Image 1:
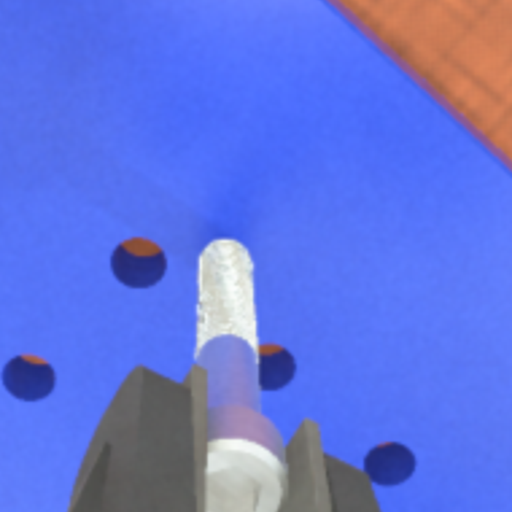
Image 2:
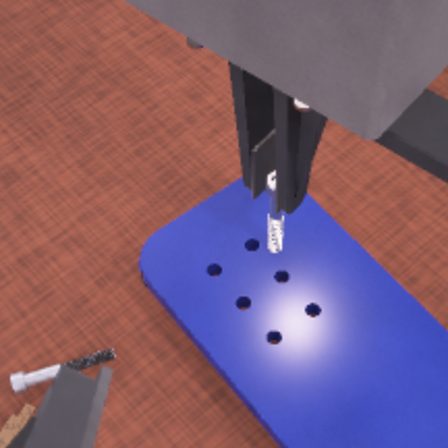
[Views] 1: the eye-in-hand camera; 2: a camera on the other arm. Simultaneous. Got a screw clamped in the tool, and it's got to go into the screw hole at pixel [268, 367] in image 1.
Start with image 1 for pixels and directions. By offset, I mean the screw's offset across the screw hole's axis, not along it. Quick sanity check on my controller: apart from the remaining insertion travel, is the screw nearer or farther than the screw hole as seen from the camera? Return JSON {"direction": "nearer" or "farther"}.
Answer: {"direction": "nearer"}
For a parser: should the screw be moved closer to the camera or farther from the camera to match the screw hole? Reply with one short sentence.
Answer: It should be moved farther from the camera.
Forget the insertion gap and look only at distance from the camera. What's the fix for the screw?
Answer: Move it away from the camera.
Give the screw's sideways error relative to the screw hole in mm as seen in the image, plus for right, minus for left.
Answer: -3.9 mm
